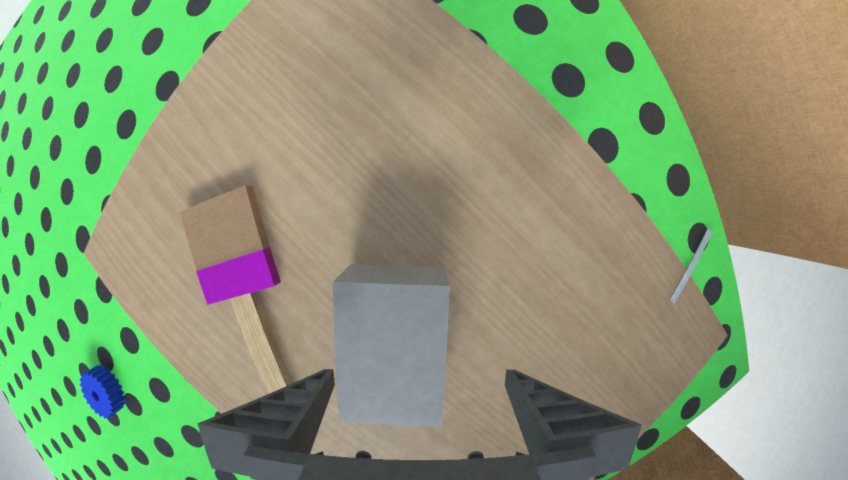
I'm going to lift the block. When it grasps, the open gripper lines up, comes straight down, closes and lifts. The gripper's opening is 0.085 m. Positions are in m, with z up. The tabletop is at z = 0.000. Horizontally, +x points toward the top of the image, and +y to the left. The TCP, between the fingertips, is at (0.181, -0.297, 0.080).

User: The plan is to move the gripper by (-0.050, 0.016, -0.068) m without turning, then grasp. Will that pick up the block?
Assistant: Yes

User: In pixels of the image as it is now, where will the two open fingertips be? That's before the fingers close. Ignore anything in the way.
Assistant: (338, 392) and (457, 395)

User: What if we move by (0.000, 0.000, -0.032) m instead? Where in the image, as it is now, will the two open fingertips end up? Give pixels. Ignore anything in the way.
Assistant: (345, 352) and (493, 352)

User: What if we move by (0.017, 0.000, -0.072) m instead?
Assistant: (355, 305) and (483, 305)
